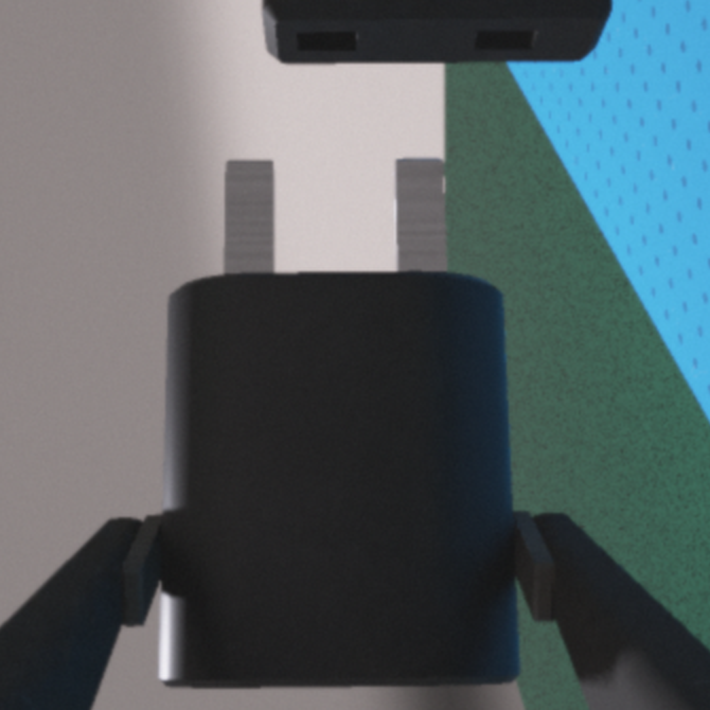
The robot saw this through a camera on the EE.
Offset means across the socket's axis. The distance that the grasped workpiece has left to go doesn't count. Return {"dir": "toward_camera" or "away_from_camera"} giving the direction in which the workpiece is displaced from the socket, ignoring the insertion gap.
{"dir": "away_from_camera"}

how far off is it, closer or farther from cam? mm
farther, 12.8 mm
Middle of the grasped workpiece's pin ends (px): (334, 163)
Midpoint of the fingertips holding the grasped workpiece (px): (338, 537)
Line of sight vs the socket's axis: 63°
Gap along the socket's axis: 10.8 mm
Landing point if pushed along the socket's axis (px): (333, 87)
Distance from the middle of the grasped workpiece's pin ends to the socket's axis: 16.6 mm
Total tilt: 0°
